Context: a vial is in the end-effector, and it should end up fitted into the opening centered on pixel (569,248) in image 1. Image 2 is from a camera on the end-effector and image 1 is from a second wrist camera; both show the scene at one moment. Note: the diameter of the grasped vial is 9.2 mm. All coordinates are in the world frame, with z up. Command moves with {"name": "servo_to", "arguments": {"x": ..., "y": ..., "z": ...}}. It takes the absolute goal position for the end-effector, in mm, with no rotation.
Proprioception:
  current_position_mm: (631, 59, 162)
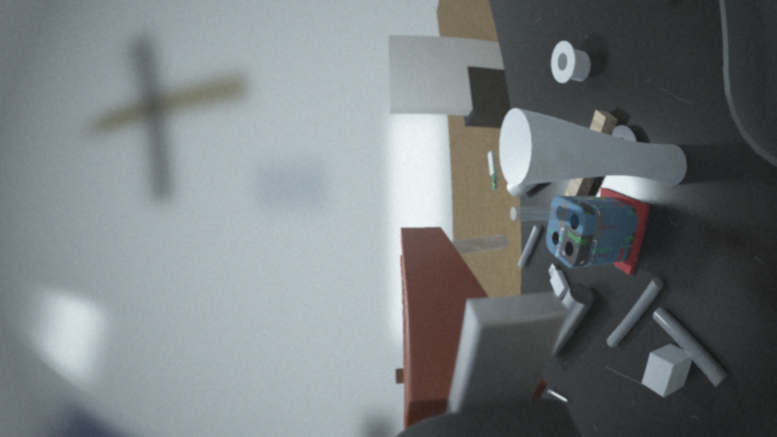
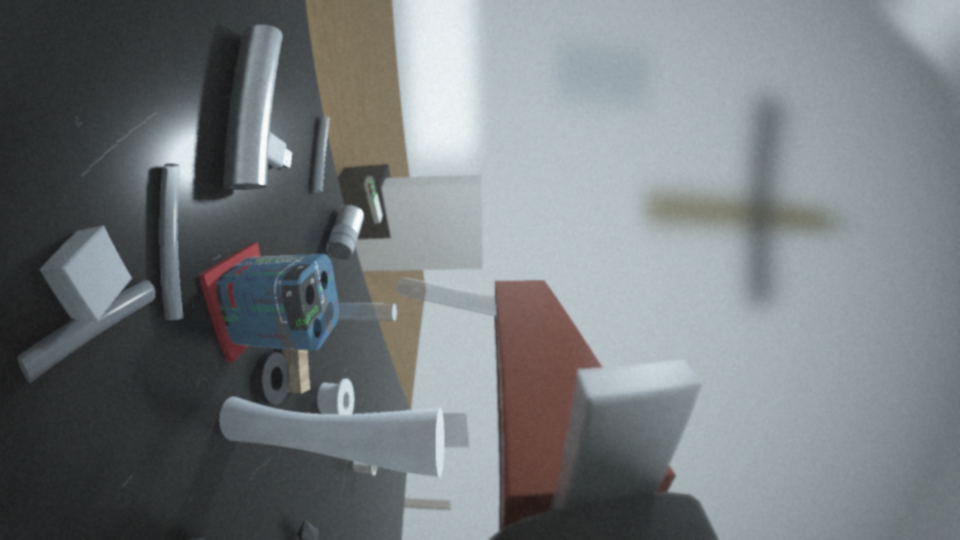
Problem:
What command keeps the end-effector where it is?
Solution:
{"name": "servo_to", "arguments": {"x": 631, "y": 59, "z": 162}}
